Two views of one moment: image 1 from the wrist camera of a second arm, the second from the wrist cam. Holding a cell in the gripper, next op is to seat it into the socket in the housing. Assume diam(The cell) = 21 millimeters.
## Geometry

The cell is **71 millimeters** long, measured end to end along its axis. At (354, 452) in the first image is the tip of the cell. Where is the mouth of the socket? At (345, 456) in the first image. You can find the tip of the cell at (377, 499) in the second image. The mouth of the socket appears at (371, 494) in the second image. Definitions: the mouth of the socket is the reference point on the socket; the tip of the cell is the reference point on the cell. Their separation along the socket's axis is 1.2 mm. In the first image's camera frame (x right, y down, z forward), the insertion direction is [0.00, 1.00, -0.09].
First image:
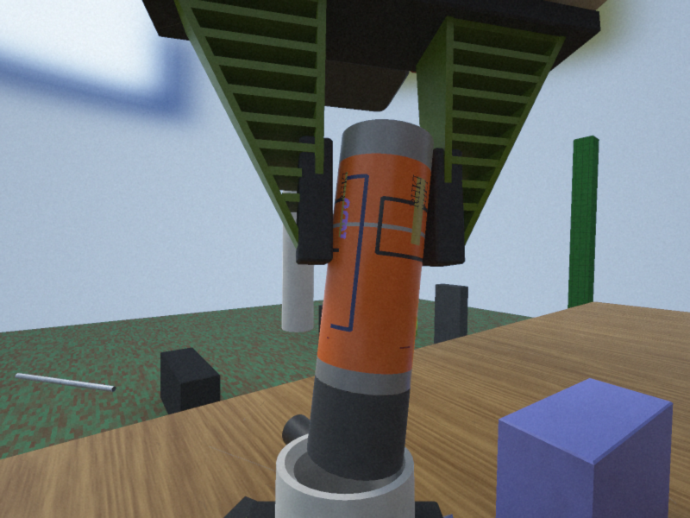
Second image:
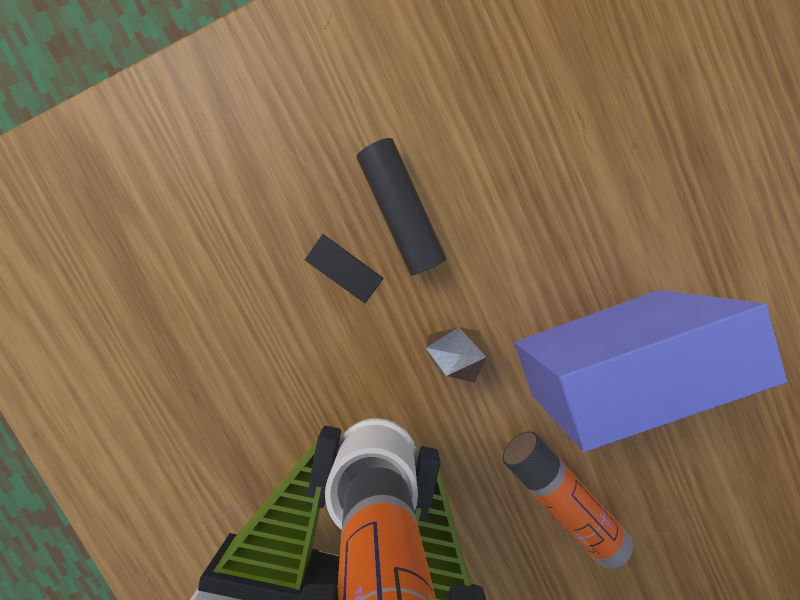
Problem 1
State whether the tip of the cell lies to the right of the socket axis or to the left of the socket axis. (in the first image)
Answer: Right
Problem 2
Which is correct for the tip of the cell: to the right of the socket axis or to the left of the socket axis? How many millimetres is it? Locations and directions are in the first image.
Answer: Right, 2 mm
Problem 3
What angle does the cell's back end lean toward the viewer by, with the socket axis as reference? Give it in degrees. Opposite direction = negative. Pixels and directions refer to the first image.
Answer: 2
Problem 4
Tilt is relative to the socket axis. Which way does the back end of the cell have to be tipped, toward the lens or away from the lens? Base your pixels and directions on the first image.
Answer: Away from the lens
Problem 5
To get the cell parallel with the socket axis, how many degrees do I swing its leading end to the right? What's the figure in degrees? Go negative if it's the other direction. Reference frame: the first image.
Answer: 6
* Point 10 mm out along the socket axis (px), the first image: (345, 409)
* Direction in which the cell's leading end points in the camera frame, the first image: [-0.11, 0.99, -0.06]
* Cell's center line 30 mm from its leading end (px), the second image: (383, 570)
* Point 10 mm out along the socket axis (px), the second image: (369, 511)
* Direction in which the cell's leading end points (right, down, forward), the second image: [-0.11, -0.04, 0.99]
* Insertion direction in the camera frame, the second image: [-0.01, 0.01, 1.00]
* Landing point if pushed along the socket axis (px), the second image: (377, 497)
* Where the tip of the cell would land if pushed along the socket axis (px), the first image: (354, 458)
